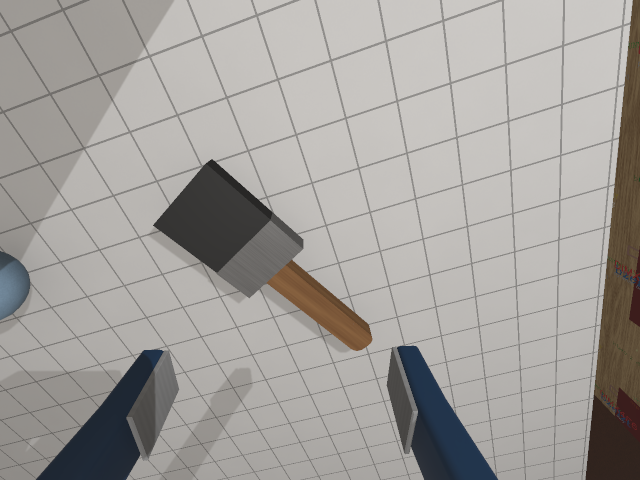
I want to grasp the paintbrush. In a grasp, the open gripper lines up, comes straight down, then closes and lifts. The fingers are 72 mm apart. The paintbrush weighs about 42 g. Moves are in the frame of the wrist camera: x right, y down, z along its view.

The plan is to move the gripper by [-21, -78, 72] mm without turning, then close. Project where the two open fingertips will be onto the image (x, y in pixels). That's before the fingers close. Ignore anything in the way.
[196, 178] and [324, 178]

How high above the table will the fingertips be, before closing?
3 mm

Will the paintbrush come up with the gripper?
No.
